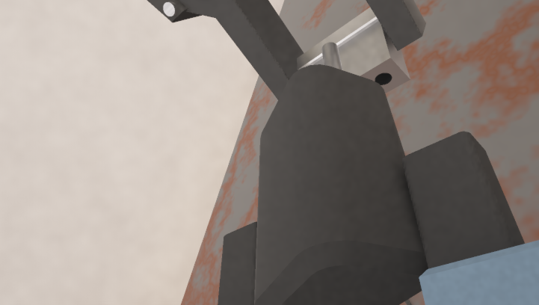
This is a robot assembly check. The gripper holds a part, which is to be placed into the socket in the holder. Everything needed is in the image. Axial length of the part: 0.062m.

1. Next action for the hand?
Swing the part's rear end 6.0° away from the camera, pivoting on its tip. Roll it 25.3° clockwise, as seen from its rear end. Shift the part 11.2 mm right and 12.1 mm away from the camera. Then guide it straight in.
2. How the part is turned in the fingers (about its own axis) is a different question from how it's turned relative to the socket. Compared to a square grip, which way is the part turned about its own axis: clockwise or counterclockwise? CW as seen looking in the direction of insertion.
counterclockwise
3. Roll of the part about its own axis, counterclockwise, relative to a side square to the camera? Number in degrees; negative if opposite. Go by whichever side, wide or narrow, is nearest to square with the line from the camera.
-30.6
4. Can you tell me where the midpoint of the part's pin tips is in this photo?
[314, 74]
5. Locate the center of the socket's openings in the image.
[356, 94]
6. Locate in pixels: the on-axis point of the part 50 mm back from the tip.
[334, 238]
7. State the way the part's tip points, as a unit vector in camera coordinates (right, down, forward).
[-0.05, -0.71, 0.70]
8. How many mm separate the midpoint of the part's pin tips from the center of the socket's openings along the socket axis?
1.3 mm
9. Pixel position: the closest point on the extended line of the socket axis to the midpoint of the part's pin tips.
[357, 97]
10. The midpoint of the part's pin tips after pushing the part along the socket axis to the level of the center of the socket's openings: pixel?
[314, 71]
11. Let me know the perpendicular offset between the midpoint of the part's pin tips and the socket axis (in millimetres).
16.5 mm
